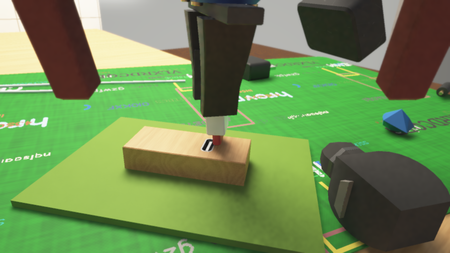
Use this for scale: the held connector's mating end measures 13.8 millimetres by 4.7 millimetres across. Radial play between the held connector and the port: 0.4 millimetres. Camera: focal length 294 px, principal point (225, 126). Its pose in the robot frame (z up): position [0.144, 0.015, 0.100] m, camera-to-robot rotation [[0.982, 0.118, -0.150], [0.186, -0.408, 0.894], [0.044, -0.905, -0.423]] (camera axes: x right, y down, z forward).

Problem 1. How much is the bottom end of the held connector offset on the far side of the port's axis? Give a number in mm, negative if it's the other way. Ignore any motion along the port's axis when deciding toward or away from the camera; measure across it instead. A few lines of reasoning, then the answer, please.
Tip at (218, 139), port at (208, 144)
Gap along the axis ≈ 1.0 mm
Pushed straight in, it lands at (218, 141)
Its miss has a component of 4.0 px further from the camera
Scale that way ≈ 0.81 px/mm
Offset = 4.0 / 0.81 = 4.9 mm
Final answer: 4.9
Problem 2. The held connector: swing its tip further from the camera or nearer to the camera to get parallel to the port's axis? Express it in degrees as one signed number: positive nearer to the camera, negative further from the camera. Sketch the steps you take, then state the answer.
If it were straight, the held connector would be seen about 62° from end-on
It's seen about 61° from end-on
Its upper end leans 62 - 61 = 1° nearer to the camera, so its tip points further from the camera
Final answer: 1
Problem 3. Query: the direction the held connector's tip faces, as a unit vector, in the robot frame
[0.08, 0.03, -1.00]
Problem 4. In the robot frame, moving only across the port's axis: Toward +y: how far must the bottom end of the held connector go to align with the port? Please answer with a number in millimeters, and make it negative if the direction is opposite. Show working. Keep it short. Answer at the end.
Move to the right ≈ -5.5 mm, along [0.98, 0.20, 0.00]
Move further from the camera ≈ -5.0 mm, along [-0.20, 0.98, 0.00]
y: -5.5 × 0.2 + -5.0 × 0.98 = -6.0 mm
Final answer: -6.0
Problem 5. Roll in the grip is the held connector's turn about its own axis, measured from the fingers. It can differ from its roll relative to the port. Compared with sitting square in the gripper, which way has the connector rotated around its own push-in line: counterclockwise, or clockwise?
It has rotated clockwise, by 24 degrees.
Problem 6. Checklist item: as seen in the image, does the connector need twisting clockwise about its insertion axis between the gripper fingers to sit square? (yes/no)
No
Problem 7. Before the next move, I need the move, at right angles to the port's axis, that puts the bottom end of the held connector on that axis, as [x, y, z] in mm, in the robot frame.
[-4.4, -6.0, 0.0]
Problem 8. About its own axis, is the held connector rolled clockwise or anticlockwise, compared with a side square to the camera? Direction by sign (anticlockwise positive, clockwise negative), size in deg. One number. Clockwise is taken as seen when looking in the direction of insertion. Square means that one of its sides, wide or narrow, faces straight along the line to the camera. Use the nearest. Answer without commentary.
-11
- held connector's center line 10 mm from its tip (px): (217, 124)
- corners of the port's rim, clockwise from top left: (207, 138), (216, 139), (210, 151), (201, 150)
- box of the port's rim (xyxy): [201, 138, 216, 151]
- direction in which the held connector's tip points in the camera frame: [0.04, 0.90, 0.44]
